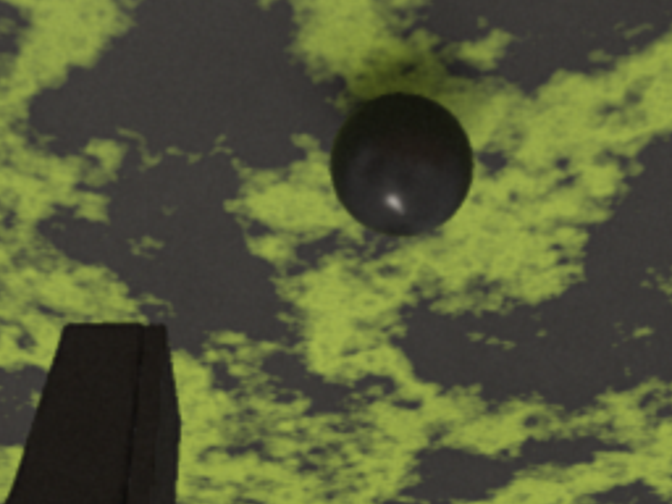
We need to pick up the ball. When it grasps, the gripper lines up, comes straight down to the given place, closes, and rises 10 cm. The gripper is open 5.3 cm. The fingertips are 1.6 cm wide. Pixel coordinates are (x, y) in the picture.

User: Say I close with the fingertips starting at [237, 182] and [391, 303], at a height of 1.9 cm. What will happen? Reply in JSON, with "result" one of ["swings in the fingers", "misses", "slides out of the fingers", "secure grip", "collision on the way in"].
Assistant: {"result": "misses"}
